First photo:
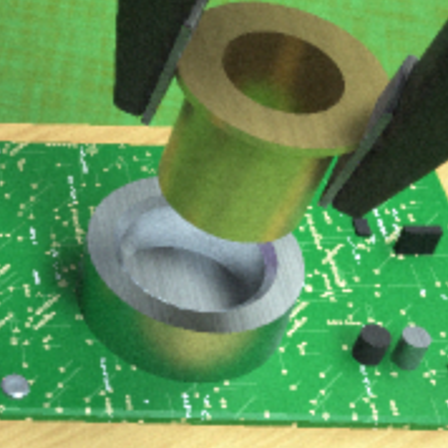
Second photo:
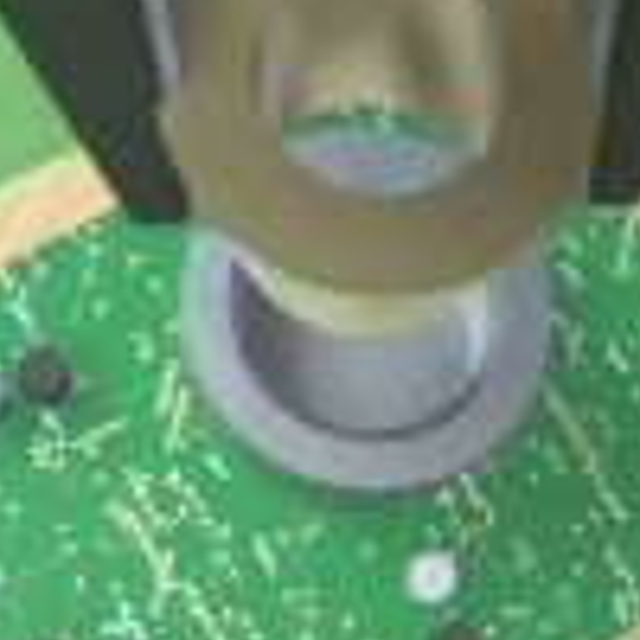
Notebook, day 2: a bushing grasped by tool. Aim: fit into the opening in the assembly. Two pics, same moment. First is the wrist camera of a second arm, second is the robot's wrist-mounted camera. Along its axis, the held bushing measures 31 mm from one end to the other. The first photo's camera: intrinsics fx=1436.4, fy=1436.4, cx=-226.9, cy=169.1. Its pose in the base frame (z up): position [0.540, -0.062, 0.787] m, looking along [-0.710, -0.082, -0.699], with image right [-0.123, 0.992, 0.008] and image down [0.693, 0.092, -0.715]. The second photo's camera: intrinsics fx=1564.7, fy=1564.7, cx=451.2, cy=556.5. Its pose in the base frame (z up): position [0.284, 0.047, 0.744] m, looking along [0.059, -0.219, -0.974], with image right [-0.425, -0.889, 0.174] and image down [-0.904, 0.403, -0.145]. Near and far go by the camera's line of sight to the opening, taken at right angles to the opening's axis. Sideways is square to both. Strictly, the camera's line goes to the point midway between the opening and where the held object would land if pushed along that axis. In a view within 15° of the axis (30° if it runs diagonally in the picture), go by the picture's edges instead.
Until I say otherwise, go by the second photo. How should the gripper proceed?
Tilt the bushing's upper end 4.1 degrees right, pivoting on its lower end. Move the bushing 4.4 mm right and 2.2 mm closer to the camera. Then push it straight in.

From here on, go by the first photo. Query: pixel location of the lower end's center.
(230, 187)

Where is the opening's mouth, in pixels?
(194, 250)

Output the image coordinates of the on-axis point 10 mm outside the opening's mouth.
(205, 217)

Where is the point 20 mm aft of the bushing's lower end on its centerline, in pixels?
(263, 114)

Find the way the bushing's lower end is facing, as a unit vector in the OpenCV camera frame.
[-0.07, 0.69, 0.72]

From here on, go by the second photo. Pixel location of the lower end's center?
(365, 203)

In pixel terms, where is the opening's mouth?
(370, 305)

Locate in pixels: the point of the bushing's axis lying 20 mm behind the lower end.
(375, 123)

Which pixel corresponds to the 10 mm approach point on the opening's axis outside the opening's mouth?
(381, 278)

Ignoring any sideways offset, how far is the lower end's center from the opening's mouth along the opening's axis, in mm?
23.6 mm

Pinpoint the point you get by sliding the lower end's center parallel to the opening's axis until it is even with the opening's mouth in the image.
(342, 275)

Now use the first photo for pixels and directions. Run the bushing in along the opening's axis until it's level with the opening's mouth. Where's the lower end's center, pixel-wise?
(204, 267)
